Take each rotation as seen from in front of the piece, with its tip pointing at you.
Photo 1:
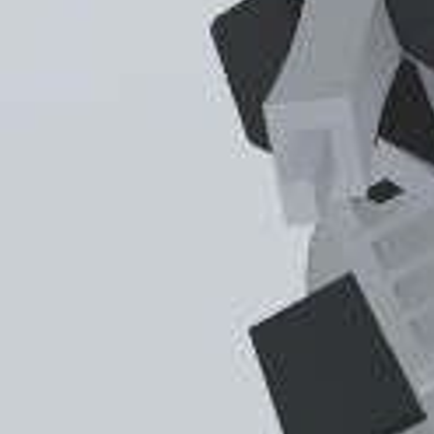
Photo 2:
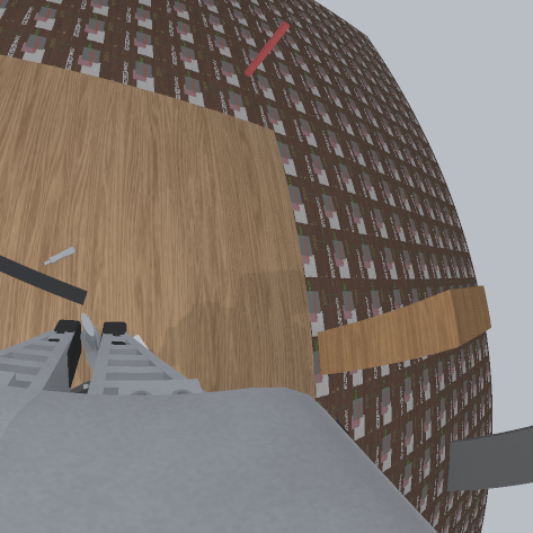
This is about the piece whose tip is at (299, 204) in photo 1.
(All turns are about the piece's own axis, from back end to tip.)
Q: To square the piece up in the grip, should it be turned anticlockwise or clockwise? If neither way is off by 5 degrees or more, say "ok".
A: Anticlockwise
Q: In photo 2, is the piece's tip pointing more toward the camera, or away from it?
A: Away
